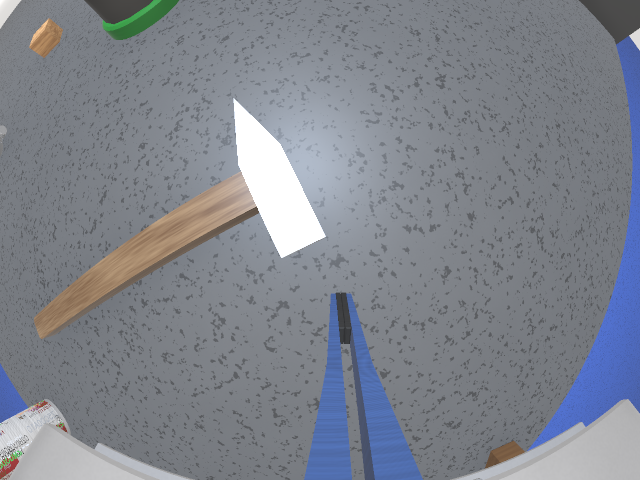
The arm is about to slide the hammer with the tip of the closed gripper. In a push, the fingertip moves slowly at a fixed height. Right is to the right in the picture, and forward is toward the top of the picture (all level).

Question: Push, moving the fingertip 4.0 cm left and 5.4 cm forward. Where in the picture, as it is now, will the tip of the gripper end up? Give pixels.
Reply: (260, 189)

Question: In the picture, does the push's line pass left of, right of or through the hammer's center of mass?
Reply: Right of it

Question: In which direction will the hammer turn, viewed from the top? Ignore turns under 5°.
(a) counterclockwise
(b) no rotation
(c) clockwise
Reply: a

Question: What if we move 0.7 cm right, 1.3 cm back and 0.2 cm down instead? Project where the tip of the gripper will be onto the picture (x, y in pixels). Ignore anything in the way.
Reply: (354, 323)

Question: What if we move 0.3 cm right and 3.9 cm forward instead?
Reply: (347, 220)

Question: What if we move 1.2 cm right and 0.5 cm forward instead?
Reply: (364, 289)

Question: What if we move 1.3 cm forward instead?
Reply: (340, 273)

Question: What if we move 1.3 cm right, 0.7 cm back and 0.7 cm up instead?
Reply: (369, 316)

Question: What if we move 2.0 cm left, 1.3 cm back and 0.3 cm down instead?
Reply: (299, 323)
